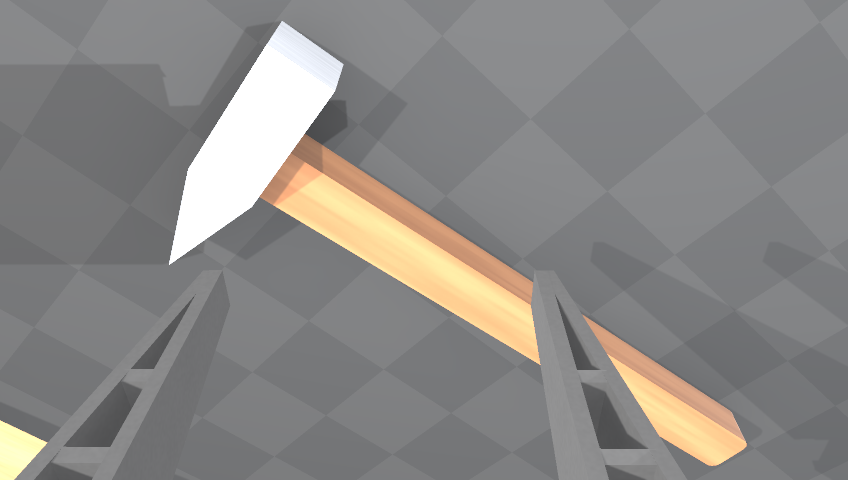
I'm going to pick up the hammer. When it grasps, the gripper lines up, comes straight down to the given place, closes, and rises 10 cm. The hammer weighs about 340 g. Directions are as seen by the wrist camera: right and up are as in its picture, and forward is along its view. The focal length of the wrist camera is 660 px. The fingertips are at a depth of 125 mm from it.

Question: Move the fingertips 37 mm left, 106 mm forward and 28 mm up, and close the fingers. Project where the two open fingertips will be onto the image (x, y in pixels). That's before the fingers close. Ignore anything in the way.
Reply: (210, 187) and (375, 187)

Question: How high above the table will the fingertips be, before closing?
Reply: 8 mm

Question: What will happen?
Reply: A finger hits the hammer on the way in.

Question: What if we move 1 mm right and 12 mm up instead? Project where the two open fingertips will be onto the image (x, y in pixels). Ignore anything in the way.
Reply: (229, 222) and (536, 222)

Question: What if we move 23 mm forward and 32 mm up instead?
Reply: (256, 136) and (515, 136)

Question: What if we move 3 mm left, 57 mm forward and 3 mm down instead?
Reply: (279, 284) and (489, 284)

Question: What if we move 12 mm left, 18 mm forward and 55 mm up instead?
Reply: (196, 29) and (463, 28)

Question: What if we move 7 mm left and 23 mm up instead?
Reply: (187, 167) and (493, 166)

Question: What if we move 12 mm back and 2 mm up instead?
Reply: (205, 278) and (544, 278)

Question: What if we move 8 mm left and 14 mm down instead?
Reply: (184, 364) and (490, 364)

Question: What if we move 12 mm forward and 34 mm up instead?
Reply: (243, 122) and (523, 121)
